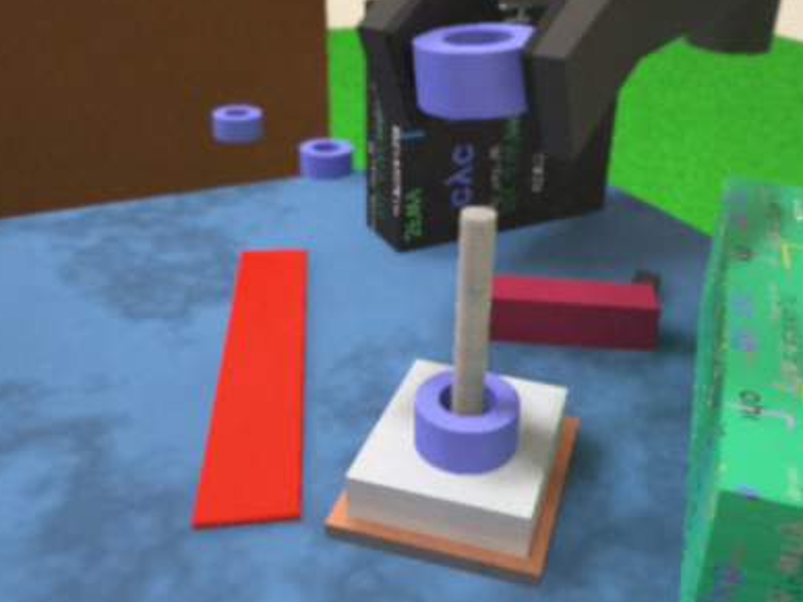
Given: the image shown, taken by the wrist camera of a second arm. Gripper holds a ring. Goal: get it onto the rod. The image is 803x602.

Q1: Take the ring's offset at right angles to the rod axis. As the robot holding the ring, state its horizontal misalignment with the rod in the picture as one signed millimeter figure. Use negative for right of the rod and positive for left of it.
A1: +1 mm

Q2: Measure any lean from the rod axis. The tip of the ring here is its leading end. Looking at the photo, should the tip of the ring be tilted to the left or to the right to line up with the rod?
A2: To the left.

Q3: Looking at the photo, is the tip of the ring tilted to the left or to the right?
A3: To the right.

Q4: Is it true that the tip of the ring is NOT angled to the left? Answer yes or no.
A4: yes
